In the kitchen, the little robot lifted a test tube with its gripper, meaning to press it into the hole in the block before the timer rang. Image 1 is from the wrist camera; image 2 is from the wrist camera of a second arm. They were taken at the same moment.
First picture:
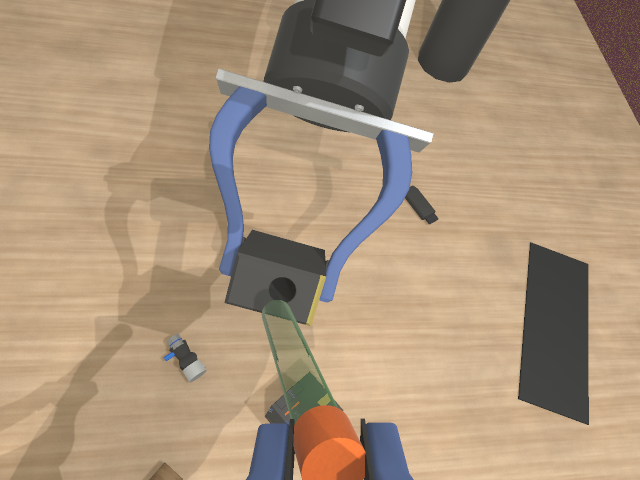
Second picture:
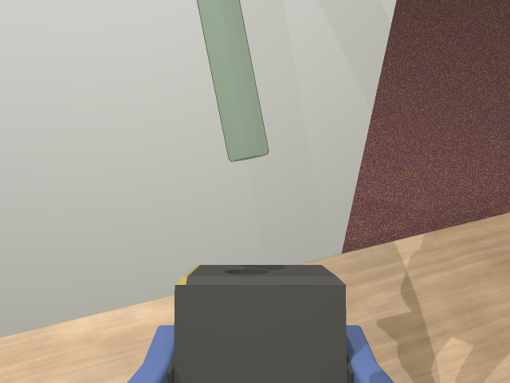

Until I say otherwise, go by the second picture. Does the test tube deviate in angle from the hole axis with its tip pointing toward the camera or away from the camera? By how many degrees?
5° away
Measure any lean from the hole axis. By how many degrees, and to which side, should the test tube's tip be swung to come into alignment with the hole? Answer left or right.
11 degrees, left
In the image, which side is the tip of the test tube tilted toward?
Right
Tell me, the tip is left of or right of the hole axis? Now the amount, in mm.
0.5 mm right
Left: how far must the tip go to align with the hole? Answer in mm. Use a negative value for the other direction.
0.5
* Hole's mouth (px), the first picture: [282, 290]
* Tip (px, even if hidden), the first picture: [276, 313]
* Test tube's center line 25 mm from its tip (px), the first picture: [284, 335]
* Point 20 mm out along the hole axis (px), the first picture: [279, 305]
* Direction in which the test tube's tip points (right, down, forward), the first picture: [-0.21, -0.19, 0.96]
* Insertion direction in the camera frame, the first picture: [0.00, -0.23, 0.97]
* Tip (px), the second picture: [249, 158]
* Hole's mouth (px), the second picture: [247, 270]
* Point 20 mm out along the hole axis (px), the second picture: [247, 203]
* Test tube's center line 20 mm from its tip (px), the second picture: [236, 91]
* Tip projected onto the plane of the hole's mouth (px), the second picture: [249, 271]
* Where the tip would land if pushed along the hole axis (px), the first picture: [282, 287]
